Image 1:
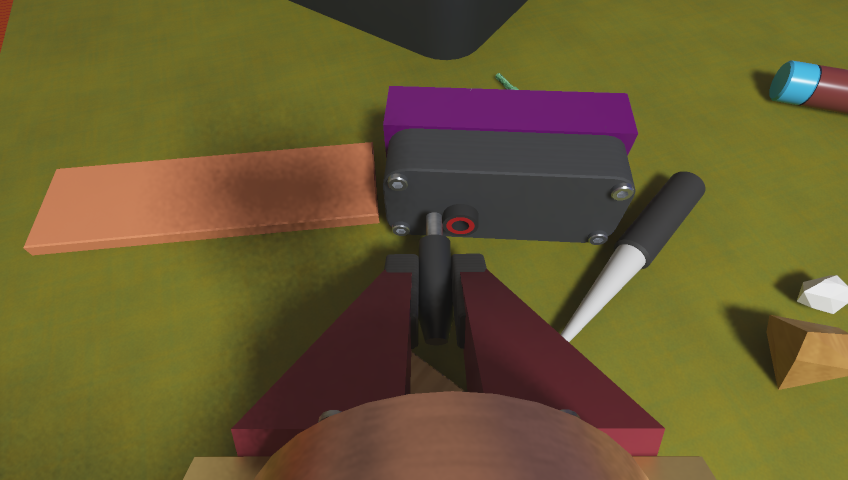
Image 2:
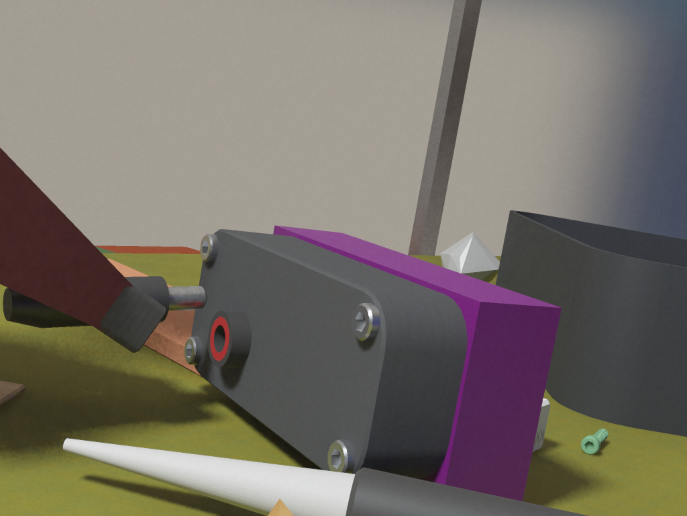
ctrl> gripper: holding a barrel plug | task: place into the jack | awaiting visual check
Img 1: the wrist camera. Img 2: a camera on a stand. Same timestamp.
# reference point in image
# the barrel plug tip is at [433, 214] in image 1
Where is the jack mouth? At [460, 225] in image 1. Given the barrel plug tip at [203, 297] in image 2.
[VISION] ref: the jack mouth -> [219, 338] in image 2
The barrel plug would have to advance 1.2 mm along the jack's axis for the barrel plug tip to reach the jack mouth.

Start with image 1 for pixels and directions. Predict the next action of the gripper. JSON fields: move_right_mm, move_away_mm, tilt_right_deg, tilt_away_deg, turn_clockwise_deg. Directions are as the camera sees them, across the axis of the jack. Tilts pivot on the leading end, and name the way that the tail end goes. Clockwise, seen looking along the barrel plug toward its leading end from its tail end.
{"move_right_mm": 9.4, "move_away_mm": 7.4, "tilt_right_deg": -4, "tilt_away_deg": -5, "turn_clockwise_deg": 0}
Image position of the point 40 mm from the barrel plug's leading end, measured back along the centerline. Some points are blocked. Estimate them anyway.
[436, 325]
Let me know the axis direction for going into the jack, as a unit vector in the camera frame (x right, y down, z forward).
[0.07, -0.83, 0.55]
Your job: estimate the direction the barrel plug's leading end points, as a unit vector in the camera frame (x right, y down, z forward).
[0.00, -0.87, 0.49]
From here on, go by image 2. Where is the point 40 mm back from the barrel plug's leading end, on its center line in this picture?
[32, 303]
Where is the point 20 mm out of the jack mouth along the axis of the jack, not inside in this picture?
[135, 335]
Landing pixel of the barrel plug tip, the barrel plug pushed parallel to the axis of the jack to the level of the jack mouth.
[208, 298]
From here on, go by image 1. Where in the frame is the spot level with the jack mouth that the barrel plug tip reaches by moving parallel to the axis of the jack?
[434, 212]
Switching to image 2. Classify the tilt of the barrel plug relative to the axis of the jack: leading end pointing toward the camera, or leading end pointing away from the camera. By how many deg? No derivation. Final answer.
away, 3°
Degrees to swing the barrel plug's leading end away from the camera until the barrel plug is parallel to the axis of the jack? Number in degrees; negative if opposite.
-3
